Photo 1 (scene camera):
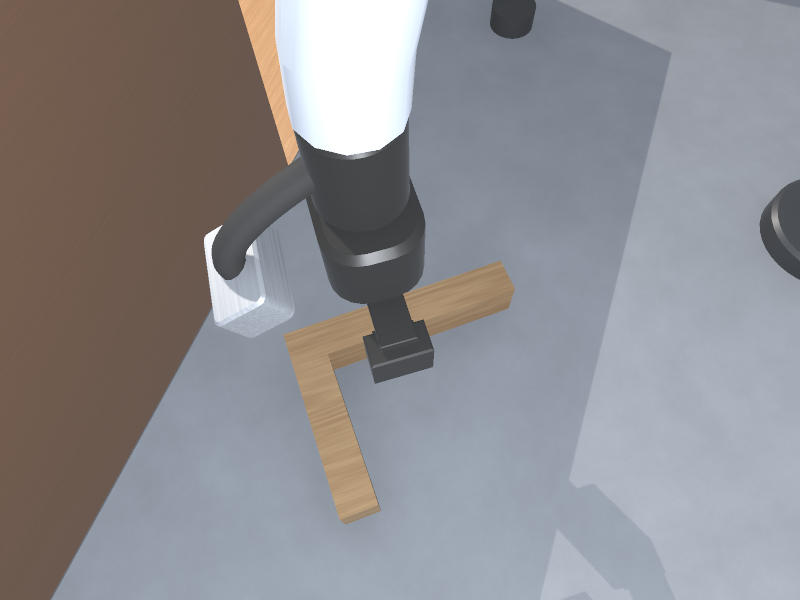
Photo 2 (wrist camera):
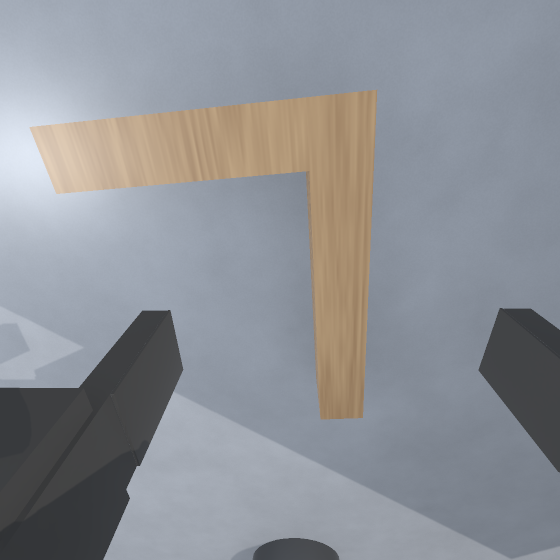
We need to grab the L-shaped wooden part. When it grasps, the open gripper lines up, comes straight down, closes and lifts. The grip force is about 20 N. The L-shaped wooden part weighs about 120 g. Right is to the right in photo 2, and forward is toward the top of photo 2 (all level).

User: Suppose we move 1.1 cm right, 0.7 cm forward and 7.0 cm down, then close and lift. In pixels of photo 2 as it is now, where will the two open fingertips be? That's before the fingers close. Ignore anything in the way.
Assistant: (248, 236) and (427, 234)

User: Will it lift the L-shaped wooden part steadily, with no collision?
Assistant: Yes
